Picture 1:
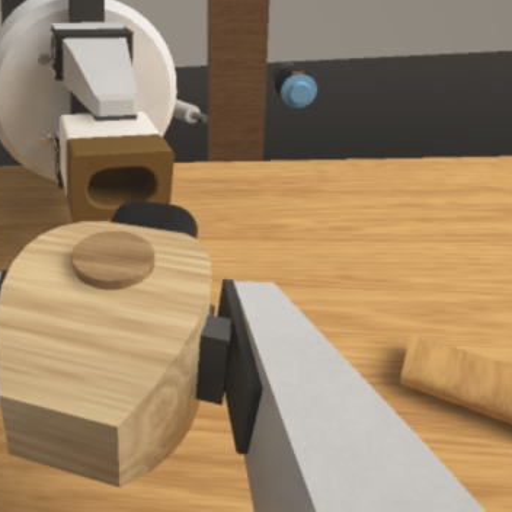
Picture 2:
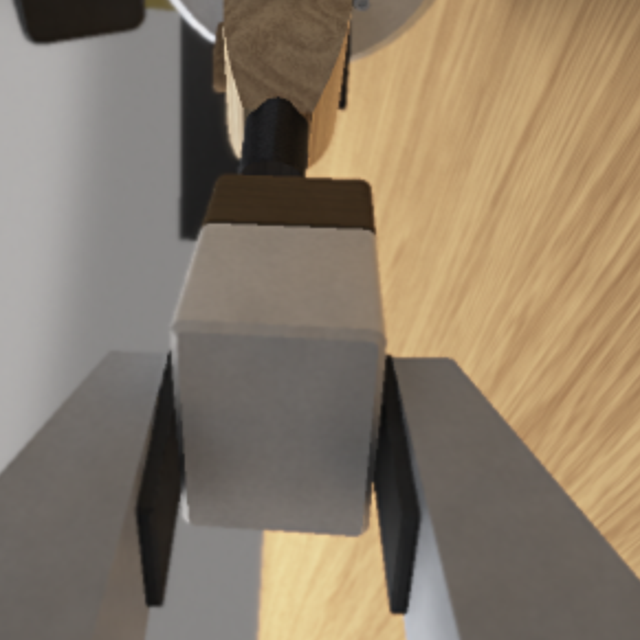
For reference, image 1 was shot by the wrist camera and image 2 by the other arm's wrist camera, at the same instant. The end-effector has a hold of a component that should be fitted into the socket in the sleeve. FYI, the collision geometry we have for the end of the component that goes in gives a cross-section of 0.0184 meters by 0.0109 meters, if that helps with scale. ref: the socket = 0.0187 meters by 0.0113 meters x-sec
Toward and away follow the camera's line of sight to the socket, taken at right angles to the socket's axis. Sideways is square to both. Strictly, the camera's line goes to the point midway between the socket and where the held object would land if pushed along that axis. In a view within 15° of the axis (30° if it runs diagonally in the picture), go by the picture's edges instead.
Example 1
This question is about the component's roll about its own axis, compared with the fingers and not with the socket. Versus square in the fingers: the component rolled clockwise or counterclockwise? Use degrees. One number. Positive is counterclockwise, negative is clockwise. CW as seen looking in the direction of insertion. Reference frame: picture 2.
3
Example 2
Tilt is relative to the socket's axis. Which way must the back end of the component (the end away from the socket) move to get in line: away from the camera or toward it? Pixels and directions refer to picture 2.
Away from the camera
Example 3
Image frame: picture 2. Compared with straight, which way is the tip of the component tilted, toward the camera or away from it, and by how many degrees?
Away from the camera, 29°
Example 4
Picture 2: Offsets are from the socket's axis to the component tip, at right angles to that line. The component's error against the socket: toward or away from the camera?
Away
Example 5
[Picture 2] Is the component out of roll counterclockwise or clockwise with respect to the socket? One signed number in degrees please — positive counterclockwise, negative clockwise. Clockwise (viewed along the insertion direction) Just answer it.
3
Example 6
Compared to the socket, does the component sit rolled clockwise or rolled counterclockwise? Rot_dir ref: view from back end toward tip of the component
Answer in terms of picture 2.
counterclockwise
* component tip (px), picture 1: (156,223)
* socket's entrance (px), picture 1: (122,187)
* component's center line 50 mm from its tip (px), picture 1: (68,420)
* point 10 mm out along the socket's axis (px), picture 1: (131,206)
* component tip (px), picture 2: (271,192)
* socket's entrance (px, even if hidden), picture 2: (291,267)
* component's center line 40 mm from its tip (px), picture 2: (288,24)
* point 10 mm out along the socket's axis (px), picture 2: (294,230)
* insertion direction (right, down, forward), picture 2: [-0.08, 0.47, -0.88]
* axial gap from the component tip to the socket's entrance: 25.7 mm
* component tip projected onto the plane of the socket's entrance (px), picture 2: (257,277)
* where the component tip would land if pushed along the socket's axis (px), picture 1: (130,171)
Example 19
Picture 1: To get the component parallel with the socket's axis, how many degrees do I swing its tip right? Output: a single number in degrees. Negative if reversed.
-26
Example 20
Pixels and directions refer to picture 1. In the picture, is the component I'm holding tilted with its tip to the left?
No
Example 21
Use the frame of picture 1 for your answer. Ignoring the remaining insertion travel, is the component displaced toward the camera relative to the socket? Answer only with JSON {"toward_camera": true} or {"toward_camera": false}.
{"toward_camera": true}
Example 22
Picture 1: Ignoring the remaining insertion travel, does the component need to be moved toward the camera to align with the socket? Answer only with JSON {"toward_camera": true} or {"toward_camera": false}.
{"toward_camera": false}
